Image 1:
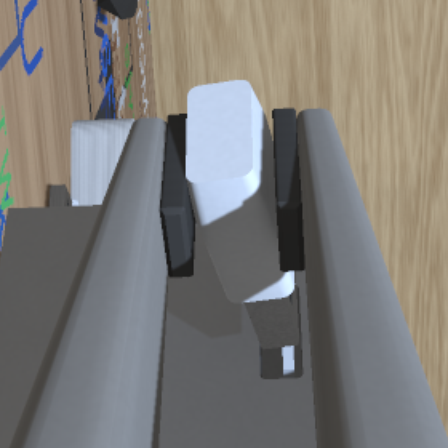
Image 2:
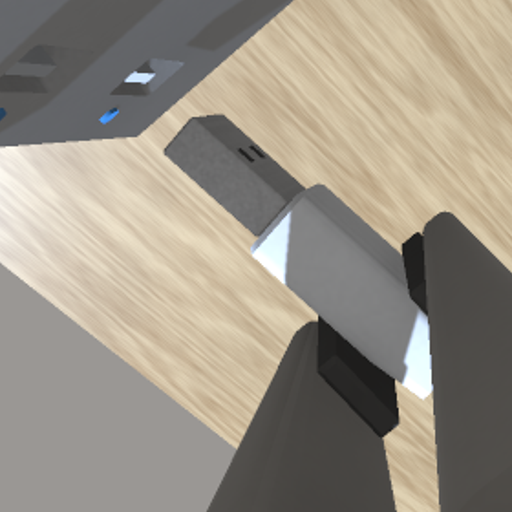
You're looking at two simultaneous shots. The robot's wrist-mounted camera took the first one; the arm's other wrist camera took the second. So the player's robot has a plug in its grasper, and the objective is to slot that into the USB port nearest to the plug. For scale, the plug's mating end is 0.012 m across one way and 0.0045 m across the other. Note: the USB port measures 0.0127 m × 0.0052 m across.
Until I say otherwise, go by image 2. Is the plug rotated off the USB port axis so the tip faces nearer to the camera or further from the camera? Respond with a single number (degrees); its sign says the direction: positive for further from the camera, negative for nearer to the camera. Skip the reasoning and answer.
1

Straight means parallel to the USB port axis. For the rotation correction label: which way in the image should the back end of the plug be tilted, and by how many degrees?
Left, 9°

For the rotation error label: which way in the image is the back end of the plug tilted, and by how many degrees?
Right, 9°

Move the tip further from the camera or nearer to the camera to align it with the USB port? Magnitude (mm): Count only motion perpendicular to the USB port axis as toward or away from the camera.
0.1 mm nearer
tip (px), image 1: [278, 302]
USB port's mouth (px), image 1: [280, 330]
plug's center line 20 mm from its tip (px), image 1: [245, 207]
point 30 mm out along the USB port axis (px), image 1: [272, 190]
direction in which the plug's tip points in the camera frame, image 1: [0.18, 0.67, 0.72]
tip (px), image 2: [192, 131]
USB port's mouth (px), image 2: [148, 78]
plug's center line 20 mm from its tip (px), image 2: [347, 270]
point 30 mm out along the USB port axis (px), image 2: [346, 319]
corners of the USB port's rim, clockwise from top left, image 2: [108, 94], [149, 58], [186, 62], [148, 95]
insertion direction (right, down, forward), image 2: [-0.63, -0.77, -0.03]
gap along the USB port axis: 6.6 mm
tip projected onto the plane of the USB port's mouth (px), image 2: [149, 78]
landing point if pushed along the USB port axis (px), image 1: [280, 329]

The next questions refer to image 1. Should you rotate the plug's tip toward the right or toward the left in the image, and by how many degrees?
Toward the left, 9°

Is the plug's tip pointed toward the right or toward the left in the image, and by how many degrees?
Toward the right, 9°
